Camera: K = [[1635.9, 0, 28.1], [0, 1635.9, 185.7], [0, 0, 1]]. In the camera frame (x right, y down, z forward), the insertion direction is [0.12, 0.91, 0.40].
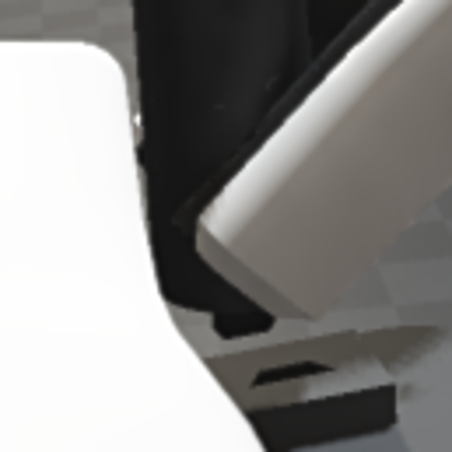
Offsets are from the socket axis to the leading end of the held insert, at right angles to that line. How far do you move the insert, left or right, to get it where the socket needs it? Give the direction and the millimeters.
3 mm right
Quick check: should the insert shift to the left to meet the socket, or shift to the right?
It should shift to the right.
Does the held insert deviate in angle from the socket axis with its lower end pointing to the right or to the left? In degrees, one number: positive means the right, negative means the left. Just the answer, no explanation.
0
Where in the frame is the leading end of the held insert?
(245, 333)
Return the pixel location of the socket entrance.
(288, 372)
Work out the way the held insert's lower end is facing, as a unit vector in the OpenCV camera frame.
[0.12, 0.91, 0.40]
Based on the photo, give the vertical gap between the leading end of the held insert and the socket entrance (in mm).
4 mm
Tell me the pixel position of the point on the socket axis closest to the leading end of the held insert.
(286, 334)
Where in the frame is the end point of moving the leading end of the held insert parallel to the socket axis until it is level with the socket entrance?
(248, 371)
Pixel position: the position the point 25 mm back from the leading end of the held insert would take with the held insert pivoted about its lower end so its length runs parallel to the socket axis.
(222, 46)
